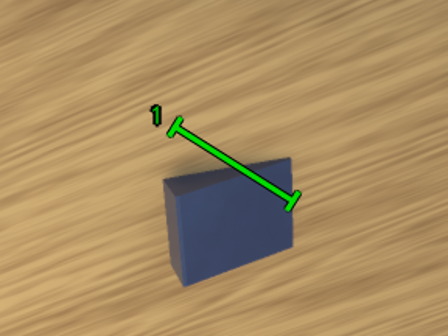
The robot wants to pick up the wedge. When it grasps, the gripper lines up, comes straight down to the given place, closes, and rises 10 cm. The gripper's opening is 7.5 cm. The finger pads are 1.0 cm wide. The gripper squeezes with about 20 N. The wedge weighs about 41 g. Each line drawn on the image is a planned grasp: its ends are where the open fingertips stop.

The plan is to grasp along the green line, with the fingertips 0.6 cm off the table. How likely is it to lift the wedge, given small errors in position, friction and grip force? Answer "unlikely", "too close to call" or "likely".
unlikely
